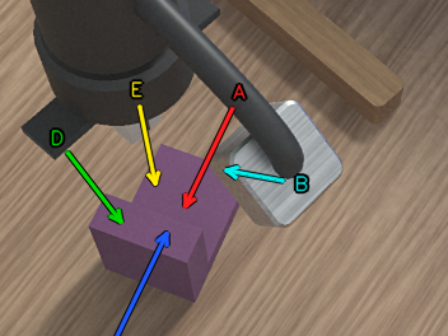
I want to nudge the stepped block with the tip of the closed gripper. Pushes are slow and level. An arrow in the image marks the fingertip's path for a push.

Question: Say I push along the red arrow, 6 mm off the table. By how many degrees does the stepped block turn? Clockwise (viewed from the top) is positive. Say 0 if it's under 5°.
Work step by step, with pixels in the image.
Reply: The push goes from (232, 108) to (185, 206).
In the image, it goes mostly down.
The center of mass is at (164, 232). Projected to the push's height, it's at (167, 243).
The push's line passes through the center of mass.
Pushing down, through the center of mass, slides it with almost no turn.
Answer: 0
